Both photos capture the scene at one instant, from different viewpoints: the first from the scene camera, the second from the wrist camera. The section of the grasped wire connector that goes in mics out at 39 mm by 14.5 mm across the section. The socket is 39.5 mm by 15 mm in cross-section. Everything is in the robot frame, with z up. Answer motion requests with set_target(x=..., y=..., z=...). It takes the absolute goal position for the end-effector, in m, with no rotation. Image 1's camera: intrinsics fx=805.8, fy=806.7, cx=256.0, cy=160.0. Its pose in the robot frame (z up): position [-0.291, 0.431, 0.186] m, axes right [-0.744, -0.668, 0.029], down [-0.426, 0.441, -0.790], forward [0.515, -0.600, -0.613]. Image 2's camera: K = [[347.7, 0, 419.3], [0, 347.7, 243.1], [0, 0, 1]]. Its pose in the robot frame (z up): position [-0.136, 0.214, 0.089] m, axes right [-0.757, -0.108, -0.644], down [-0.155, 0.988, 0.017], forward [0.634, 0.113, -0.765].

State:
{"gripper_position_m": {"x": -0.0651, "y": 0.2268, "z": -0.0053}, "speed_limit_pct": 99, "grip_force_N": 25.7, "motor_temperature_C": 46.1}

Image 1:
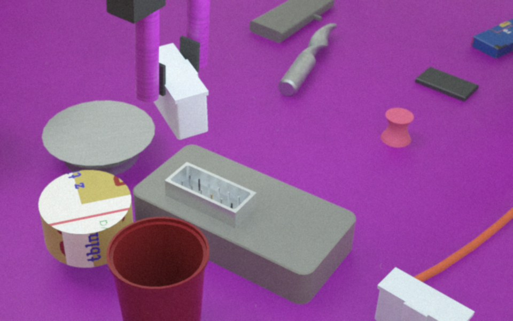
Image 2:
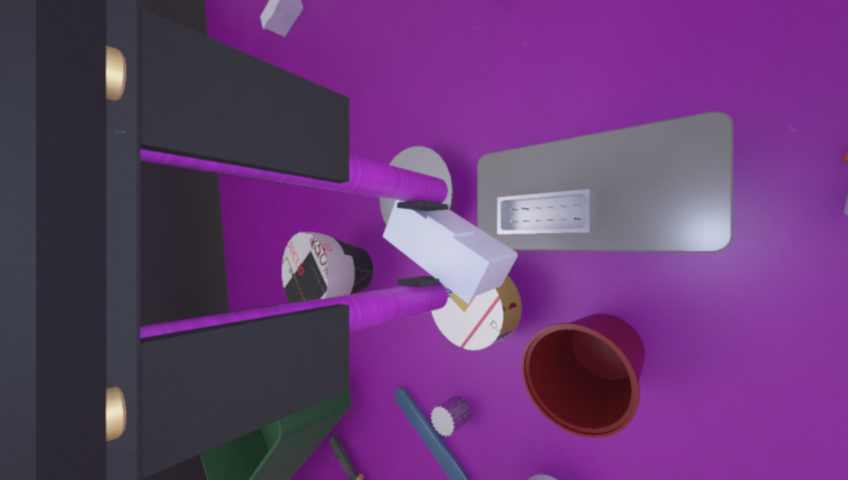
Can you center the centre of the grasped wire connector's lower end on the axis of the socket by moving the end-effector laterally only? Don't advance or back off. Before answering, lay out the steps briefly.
Now at {"x": -0.0651, "y": 0.2268, "z": -0.0053}
Move by {"x": -0.0069, "y": -0.0139, "z": 0.0000}
x: -0.0651 - 0.0069 = -0.0720
y: 0.2268 - 0.0139 = 0.2129
z: -0.0053 + 0.0000 = -0.0053
So: set_target(x=-0.0720, y=0.2129, z=-0.0053)
